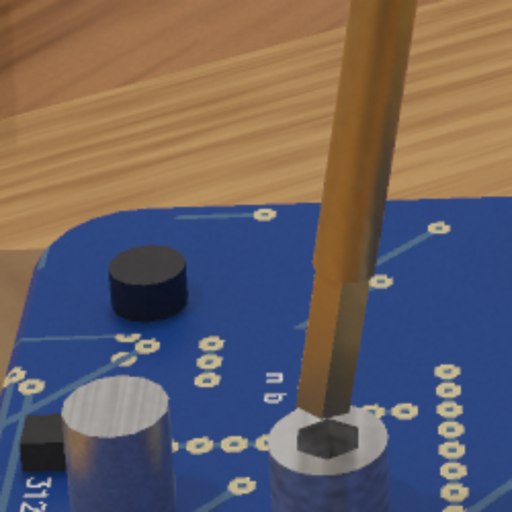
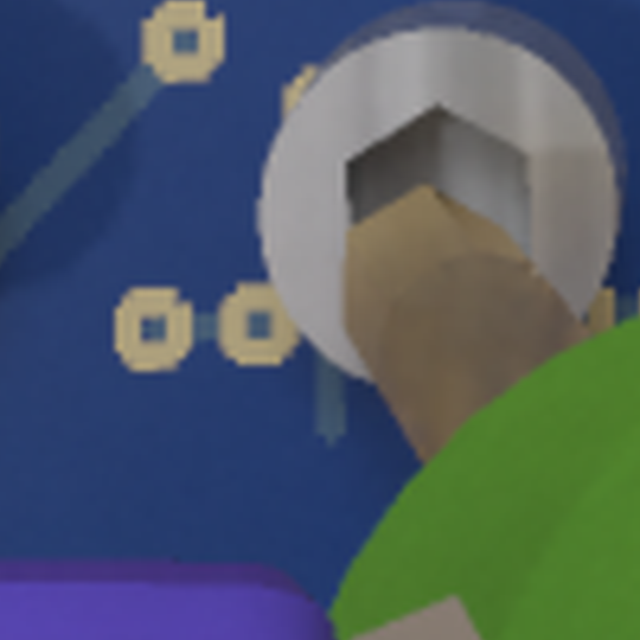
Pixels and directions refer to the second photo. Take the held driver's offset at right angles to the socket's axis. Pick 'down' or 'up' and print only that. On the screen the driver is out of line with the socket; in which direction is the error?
down

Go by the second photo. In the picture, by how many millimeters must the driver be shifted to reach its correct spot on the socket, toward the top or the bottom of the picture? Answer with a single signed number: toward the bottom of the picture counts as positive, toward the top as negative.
-0.9 mm

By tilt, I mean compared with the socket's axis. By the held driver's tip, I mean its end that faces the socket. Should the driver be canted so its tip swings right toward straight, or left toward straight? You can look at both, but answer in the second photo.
Right

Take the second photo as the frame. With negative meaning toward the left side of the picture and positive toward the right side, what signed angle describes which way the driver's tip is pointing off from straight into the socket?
-9°

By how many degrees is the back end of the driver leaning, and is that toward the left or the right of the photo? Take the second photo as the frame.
9°, toward the right.
